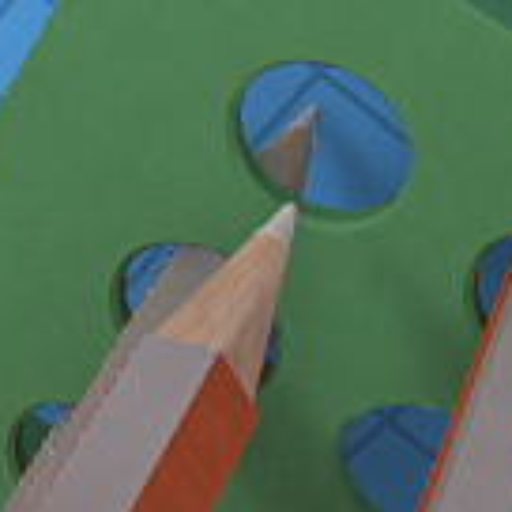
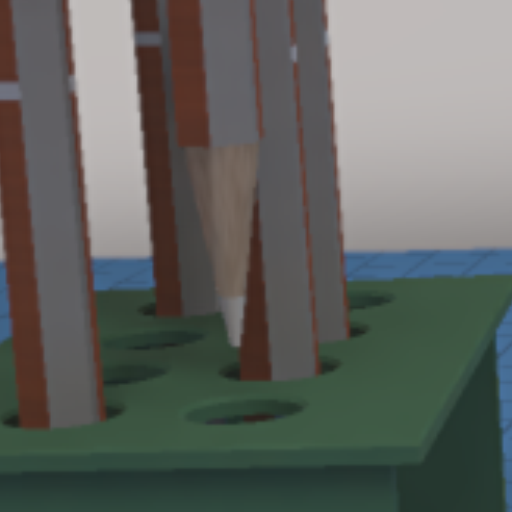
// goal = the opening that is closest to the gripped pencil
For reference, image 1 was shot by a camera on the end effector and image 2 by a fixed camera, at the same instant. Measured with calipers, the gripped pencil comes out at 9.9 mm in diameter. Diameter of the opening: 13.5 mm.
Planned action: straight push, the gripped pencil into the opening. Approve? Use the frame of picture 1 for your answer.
Yes. It's lined up and straight, so slide it straight in.
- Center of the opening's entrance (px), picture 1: (318, 147)
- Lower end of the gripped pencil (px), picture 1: (291, 209)
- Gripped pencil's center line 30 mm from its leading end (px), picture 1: (146, 466)
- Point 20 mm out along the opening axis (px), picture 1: (235, 297)
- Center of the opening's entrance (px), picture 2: (242, 408)
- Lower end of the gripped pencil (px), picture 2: (235, 346)
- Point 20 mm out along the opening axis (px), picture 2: (228, 231)
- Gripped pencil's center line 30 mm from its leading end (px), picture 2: (216, 77)
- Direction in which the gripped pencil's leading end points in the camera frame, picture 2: [0.07, 0.98, 0.17]
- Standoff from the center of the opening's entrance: 7 mm
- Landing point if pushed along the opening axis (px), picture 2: (240, 406)
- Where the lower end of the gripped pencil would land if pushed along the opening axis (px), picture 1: (317, 160)
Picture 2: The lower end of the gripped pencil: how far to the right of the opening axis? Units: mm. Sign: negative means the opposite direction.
0
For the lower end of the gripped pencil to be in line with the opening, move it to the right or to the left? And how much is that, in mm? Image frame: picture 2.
0 mm
